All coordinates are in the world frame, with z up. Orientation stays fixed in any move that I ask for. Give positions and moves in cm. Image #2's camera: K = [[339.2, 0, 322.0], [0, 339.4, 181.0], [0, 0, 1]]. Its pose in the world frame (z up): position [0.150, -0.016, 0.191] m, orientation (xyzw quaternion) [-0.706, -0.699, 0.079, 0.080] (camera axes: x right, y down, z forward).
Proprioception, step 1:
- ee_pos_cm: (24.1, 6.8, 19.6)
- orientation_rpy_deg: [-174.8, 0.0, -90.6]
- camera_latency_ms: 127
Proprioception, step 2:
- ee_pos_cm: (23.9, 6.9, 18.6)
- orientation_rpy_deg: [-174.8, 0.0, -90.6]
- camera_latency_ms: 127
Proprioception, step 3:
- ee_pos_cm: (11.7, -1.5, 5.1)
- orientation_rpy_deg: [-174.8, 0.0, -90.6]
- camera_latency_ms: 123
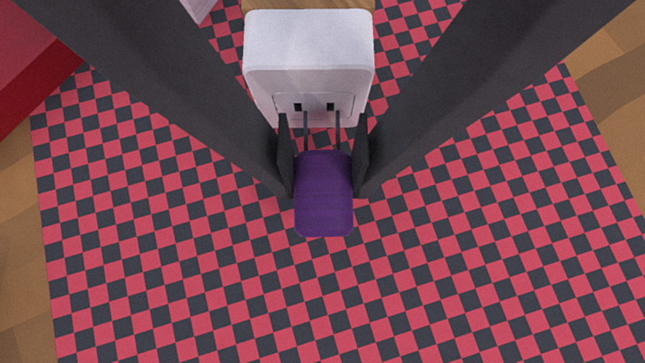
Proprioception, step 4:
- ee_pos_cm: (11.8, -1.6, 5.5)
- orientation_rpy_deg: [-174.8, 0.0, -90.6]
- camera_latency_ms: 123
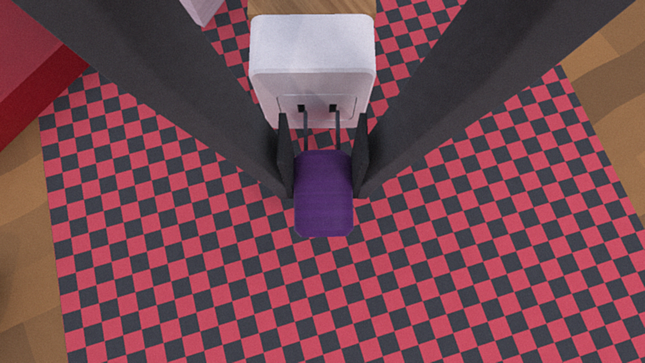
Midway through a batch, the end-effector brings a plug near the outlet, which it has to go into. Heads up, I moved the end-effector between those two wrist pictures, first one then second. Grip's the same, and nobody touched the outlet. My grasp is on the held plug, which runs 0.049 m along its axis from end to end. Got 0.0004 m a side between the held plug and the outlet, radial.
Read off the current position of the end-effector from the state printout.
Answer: (11.8, -1.6, 5.5)

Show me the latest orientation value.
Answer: [-174.8, 0.0, -90.6]

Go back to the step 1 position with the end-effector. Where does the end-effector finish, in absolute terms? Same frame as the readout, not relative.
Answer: (24.1, 6.8, 19.6)
